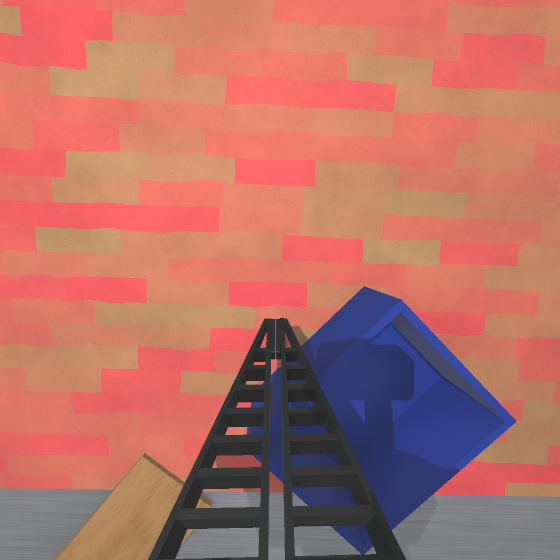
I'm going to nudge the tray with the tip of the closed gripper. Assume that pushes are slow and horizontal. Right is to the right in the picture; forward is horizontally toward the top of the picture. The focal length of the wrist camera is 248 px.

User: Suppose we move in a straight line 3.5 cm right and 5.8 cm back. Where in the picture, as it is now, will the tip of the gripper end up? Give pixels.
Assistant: (338, 422)

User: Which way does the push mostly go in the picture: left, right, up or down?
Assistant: down

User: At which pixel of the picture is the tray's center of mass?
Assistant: (360, 399)

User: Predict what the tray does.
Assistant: It slides, and turns counterclockwise by about 30° (seen from above).
